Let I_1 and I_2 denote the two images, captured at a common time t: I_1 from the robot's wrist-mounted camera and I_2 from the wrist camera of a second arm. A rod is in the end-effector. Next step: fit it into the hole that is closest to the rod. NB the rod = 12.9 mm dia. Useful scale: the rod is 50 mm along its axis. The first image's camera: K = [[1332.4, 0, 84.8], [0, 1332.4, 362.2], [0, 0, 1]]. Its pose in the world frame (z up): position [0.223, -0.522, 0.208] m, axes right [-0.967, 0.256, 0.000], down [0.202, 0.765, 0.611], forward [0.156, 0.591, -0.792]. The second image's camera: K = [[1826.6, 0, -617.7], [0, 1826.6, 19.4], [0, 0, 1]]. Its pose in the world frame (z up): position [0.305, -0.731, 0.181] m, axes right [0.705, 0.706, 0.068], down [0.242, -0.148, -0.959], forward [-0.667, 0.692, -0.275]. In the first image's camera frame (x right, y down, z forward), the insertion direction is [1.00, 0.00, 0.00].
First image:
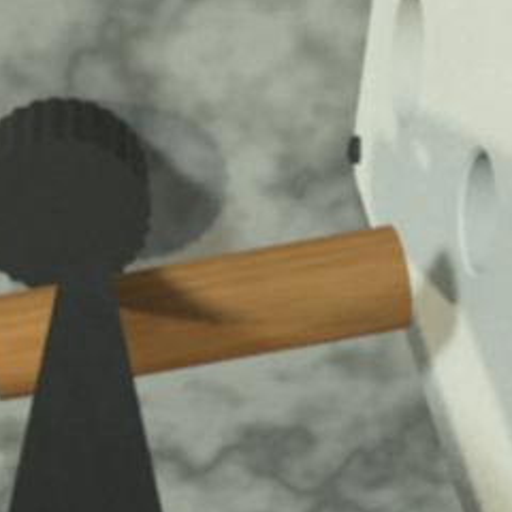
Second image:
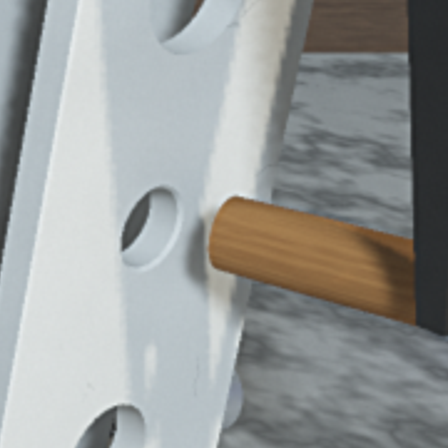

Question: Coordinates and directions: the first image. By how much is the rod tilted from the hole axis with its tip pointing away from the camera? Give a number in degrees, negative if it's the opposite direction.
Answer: -1

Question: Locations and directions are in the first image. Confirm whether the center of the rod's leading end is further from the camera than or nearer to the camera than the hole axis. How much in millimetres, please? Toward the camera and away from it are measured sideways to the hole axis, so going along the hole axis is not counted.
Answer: Further, 3 mm

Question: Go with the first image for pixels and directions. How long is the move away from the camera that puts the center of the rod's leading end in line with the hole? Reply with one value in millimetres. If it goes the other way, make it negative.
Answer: -3

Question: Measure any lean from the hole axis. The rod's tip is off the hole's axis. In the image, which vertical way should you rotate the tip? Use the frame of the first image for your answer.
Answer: Down
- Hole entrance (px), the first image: [475, 212]
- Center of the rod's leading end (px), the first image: [398, 276]
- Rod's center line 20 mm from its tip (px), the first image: [235, 305]
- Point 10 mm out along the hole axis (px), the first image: [391, 212]
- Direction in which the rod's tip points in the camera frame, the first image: [0.98, -0.18, -0.03]
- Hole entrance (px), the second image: [152, 229]
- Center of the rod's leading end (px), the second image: [227, 232]
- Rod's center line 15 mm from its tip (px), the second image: [319, 257]
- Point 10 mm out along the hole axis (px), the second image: [203, 251]
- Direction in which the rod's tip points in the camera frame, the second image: [-0.64, -0.18, 0.75]
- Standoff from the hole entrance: 8 mm
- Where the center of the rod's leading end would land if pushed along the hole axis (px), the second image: [184, 215]
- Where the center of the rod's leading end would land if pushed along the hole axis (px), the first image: [466, 276]

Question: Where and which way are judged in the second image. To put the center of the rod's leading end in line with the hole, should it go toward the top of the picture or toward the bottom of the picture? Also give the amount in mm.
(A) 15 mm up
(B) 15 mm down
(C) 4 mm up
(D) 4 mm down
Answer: D

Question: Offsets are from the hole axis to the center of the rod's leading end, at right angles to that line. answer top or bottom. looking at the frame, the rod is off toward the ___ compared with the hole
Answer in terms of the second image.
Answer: top
